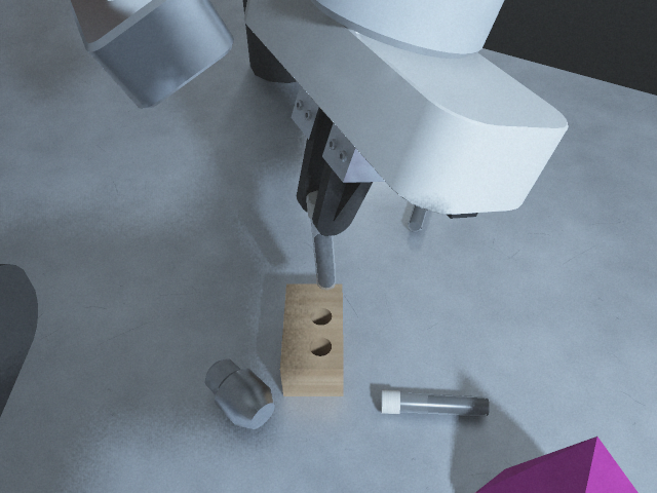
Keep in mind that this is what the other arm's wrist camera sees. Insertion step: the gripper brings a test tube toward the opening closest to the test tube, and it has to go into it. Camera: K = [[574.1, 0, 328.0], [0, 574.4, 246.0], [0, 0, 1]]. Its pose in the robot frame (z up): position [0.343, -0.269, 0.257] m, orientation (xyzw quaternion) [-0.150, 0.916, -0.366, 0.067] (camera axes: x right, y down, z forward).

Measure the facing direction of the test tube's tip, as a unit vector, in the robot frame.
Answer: [-0.08, 0.08, -0.99]

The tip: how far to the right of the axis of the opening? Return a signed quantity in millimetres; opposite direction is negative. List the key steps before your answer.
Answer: Tip at (326, 283), opening at (321, 316)
Gap along the axis ≈ 23.6 mm
Pushed straight in, it lands at (327, 314)
Its miss has a component of 6.3 px to the right
Scale that way ≈ 1.99 px/mm
Offset = 6.3 / 1.99 = 3.2 mm
Answer: 3.2

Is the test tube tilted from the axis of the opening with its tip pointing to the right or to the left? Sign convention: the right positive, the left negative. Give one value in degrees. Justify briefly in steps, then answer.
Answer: Tip at (326, 283)
20 mm back along its center line: (323, 251)
If it were straight, that would be at (326, 255)
The difference has a component of 2.0 px to the left
At about 2.23 px/mm, that's 2.0 / 2.23 = 0.9 mm
Its top leans asin(0.9 / 20) = 3° that way, so its tip points to the right
Answer: 3

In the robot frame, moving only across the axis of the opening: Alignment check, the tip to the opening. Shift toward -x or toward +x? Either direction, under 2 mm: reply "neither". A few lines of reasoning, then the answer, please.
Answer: Move to the right ≈ -3.2 mm, along [-0.94, -0.35, 0.00]
Move away from the viewer ≈ -1.3 mm, along [0.35, -0.94, 0.00]
x: -3.2 × -0.94 + -1.3 × 0.35 = 2.6 mm
Answer: +x

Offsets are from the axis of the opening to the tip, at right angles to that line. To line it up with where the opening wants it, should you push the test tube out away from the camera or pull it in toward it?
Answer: Pull in

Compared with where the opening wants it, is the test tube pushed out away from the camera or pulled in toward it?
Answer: Pushed out

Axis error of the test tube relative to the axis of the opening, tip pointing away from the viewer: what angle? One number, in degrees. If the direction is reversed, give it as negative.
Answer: -6

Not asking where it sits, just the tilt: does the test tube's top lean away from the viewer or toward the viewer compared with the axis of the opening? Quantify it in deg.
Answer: away, 6°

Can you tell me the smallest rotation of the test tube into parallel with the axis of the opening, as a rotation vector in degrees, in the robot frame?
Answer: [-5, -4, 0]

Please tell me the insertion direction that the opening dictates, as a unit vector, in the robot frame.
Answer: [0.00, 0.00, -1.00]
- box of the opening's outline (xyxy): [310, 307, 331, 325]
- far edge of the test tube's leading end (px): (326, 277)
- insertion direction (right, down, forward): [0.01, 0.69, 0.72]
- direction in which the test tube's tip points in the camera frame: [0.06, 0.76, 0.65]
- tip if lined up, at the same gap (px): (320, 286)
